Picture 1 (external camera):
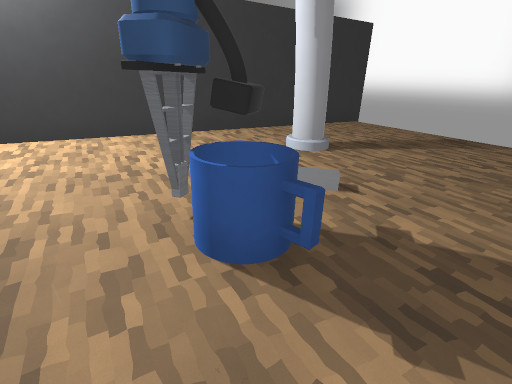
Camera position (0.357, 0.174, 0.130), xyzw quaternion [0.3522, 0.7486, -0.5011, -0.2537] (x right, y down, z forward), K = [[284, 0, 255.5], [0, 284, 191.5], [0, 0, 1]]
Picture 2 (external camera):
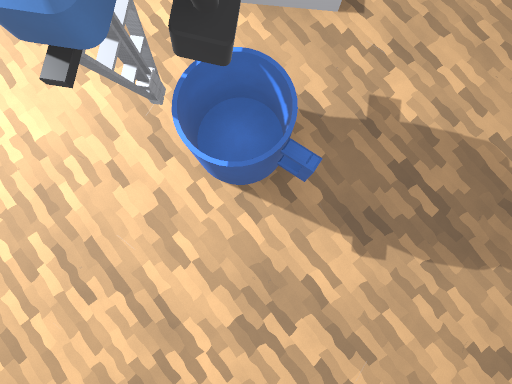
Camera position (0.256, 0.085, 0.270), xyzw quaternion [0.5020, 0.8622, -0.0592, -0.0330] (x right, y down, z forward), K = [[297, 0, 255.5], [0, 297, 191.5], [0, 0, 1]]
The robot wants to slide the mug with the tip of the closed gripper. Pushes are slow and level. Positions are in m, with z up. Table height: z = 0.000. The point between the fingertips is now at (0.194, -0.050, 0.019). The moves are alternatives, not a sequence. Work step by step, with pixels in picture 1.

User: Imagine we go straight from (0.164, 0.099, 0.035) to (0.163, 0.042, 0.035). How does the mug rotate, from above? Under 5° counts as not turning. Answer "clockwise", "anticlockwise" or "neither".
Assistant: Center of mass: (248, 205)
Path: (332, 212) to (273, 194)
Looking along the push, its line passes 0.025 m right of the center of mass.
Pushing on the right turns it counterclockwise.
Answer: anticlockwise

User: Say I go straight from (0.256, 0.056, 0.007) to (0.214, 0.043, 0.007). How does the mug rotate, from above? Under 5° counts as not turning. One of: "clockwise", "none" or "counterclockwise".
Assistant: Center of mass: (248, 205)
Path: (205, 279) to (235, 245)
Looking along the push, its line passes 0.001 m right of the center of mass.
That leaves almost no lever to turn it.
Answer: none
